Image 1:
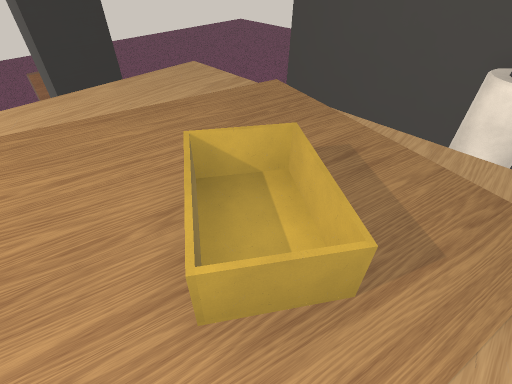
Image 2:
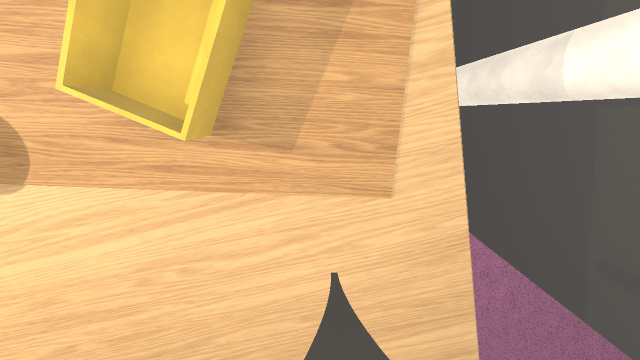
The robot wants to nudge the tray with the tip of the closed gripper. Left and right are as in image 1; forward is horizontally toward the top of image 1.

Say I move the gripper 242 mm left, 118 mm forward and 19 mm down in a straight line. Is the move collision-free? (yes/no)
yes
